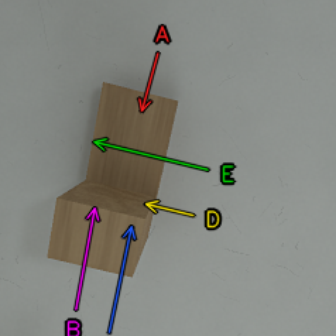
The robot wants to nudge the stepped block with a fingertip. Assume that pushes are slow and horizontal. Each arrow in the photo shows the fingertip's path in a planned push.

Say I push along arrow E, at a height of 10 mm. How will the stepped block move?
It slides, and turns counterclockwise by about 55° (seen from above).
